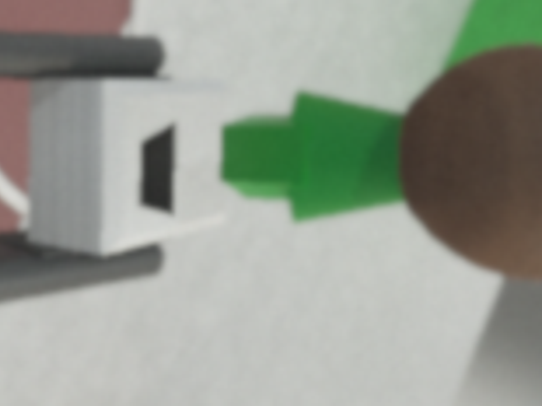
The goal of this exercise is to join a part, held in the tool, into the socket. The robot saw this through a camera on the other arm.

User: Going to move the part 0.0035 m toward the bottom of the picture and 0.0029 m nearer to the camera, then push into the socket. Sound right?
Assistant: Not yet. Swing the part's tail end 3° toward the bottom of the picture, pivoting on its tip. Roll it 9° anticlockwise, as seen from its tail end. Then make that move, and slide it straight in.
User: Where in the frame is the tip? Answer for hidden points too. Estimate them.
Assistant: (232, 154)
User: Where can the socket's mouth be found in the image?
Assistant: (157, 171)
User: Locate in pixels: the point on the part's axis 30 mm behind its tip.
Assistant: (445, 158)
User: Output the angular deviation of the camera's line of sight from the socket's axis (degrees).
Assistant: 55°
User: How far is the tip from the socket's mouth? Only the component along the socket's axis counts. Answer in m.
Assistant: 0.0109 m
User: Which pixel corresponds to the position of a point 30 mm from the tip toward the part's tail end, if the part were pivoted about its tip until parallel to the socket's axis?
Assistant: (443, 171)
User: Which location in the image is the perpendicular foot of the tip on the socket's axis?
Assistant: (220, 177)
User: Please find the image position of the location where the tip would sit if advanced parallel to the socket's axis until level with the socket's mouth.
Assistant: (170, 149)
